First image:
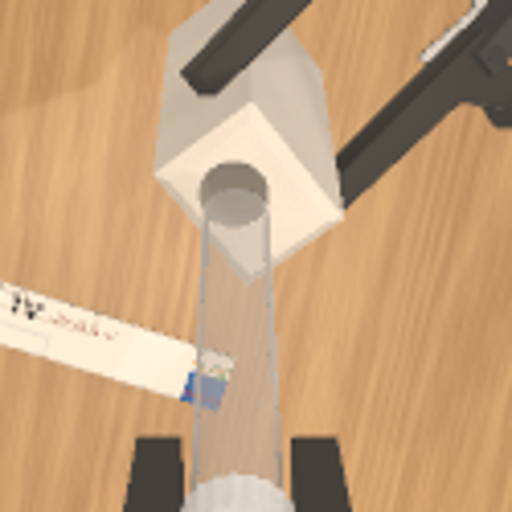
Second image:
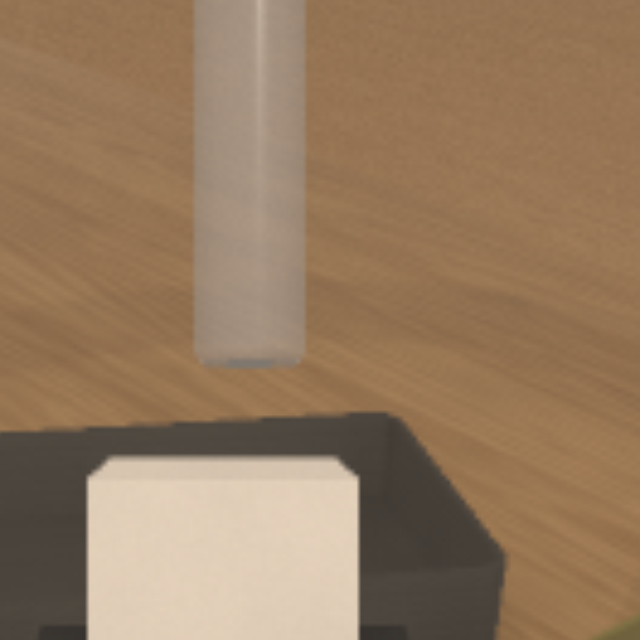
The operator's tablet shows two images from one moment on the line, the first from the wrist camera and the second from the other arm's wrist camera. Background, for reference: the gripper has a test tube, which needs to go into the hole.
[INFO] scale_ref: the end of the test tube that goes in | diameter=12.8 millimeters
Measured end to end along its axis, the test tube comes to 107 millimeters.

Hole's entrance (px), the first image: (234, 194)
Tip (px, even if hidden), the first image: (235, 217)
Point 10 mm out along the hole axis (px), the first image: (234, 215)
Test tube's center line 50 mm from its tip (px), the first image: (236, 344)
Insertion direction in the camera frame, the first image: [-0.01, -0.56, 0.83]
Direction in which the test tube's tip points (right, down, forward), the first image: [-0.01, -0.56, 0.83]
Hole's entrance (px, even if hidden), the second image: (248, 461)
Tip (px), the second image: (249, 363)
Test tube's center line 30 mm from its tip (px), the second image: (249, 107)
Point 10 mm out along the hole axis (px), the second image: (249, 377)
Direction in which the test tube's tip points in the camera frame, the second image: [0.00, 1.00, 0.08]
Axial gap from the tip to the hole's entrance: 11.6 mm
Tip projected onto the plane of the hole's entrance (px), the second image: (249, 461)
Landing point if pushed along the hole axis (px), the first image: (235, 193)
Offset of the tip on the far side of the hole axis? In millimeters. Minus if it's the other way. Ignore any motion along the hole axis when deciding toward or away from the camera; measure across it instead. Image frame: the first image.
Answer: -0.3
